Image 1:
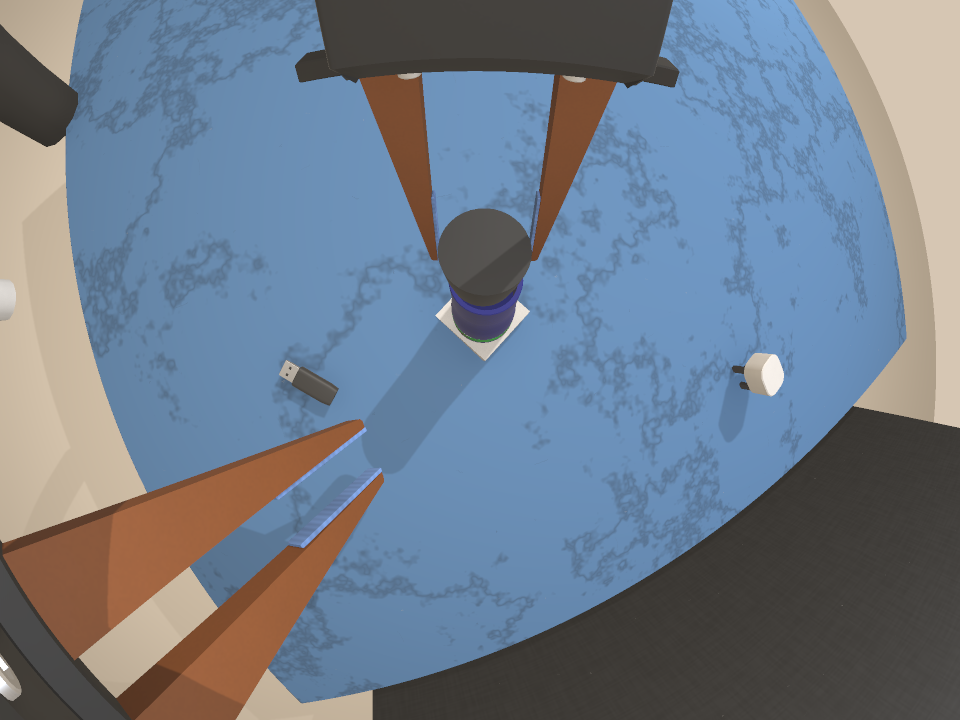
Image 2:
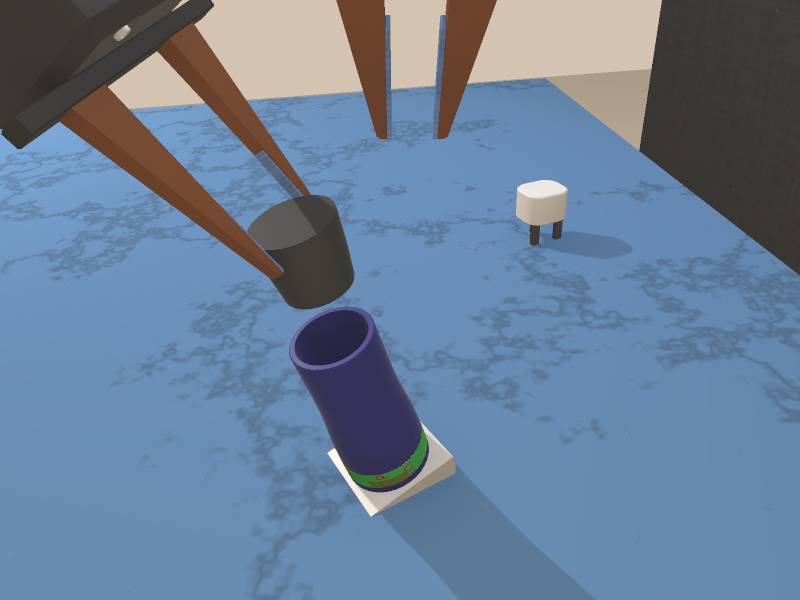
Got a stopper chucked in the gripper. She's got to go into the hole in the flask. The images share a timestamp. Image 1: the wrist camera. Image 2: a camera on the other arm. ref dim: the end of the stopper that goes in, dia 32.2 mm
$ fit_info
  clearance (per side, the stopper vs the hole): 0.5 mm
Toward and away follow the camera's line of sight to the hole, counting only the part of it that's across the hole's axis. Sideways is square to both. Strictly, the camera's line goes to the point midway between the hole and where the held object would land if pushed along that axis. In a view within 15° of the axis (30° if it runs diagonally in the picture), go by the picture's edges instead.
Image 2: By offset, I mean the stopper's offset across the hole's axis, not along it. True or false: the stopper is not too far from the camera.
True
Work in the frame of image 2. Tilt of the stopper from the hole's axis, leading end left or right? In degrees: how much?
1° left
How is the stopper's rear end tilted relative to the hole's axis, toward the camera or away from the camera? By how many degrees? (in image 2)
0°
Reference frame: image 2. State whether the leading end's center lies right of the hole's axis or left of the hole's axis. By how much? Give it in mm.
4.5 mm right
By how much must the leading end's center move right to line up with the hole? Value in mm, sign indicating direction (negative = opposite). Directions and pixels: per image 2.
-4.5
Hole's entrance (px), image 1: [485, 278]
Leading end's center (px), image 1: [482, 274]
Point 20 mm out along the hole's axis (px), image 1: [487, 266]
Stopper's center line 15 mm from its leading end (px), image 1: [483, 262]
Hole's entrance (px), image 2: [331, 336]
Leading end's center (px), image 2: [319, 284]
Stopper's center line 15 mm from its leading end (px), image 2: [305, 253]
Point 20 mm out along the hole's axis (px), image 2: [314, 301]
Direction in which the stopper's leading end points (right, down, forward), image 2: [0.26, 0.75, 0.61]
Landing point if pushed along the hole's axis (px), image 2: [344, 340]
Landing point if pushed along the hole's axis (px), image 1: [481, 292]
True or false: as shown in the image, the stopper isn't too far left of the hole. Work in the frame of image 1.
False
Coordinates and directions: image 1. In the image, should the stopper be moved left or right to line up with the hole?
Right
